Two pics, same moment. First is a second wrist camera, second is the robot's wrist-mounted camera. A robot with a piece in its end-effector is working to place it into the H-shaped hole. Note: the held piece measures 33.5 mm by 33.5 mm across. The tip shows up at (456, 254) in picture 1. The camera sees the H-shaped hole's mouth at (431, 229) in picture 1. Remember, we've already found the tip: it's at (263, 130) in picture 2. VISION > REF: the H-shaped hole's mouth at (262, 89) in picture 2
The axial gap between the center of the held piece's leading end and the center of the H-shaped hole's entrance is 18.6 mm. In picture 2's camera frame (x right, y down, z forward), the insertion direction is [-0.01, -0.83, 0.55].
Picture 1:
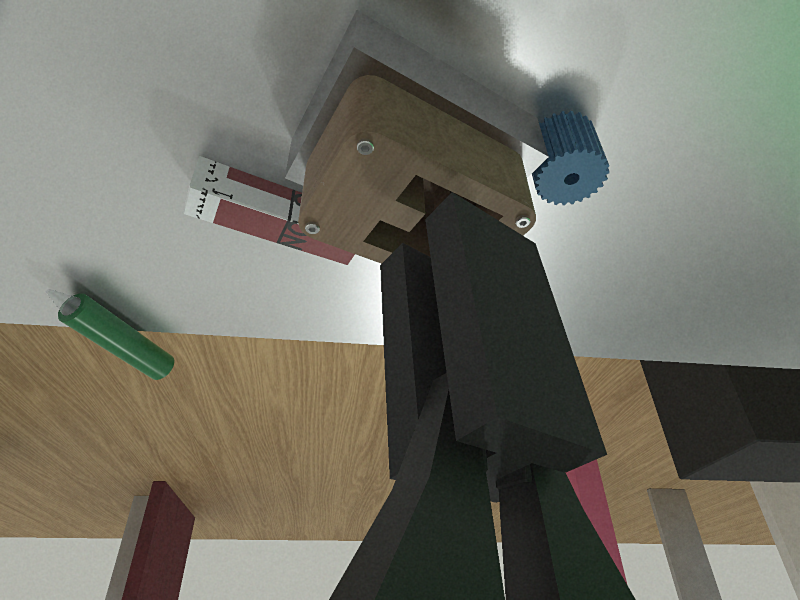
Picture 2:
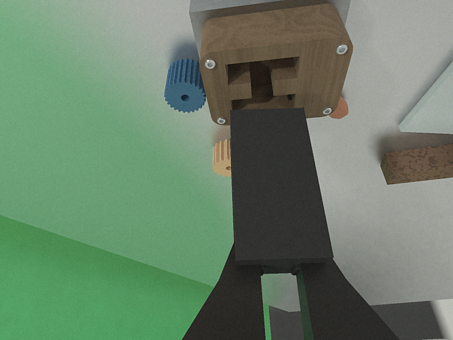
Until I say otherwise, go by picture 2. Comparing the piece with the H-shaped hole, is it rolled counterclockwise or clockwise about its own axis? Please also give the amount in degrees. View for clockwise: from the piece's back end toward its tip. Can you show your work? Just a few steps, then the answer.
Across its tip, its midline runs from (230, 131) to (296, 129)
Matched to the H-shaped hole, that would run from (230, 133) to (297, 127)
So it's rolled about 6° clockwise
So: 6° clockwise

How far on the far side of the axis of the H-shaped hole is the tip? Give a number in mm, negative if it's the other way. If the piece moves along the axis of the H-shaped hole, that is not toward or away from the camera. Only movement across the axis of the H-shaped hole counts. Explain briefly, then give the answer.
Picture 2: tip at (263, 130), H-shaped hole at (262, 89)
Picture 1: tip at (456, 254), H-shaped hole at (431, 229)
Let g be the gap along the axis, d the offset away from picture 2's camera, and s the offset to the right in picture 2
s ≈ -1.8 mm
In picture 2 it looks 20.0 mm out along the axis: 0.66 g + 0.75 d + 0.01 s = 20.0
In picture 1 it looks 8.2 mm out along the axis: 0.73 g - 0.58 d - 0.38 s = 8.2
Solving: g = 18.5 mm, d = 10.4 mm
So: +10.4

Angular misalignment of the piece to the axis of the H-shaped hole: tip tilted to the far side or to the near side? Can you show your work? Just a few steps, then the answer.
If it were straight, the piece would be seen about 49° from end-on
It's seen about 54° from end-on
Its back end leans 54 - 49 = 5° to the far side, so its tip points to the near side
So: near side

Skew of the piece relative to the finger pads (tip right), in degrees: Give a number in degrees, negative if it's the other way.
-1

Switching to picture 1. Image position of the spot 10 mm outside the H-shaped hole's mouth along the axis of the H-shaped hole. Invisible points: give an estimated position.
(432, 251)

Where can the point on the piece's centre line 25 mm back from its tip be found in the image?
(469, 318)

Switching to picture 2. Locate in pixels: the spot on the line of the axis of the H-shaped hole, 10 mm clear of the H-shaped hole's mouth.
(264, 103)

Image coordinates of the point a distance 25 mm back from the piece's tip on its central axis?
(268, 174)

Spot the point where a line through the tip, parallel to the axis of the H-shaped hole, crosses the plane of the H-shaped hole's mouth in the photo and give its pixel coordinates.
(260, 104)

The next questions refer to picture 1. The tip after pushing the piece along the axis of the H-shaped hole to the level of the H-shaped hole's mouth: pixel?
(452, 211)
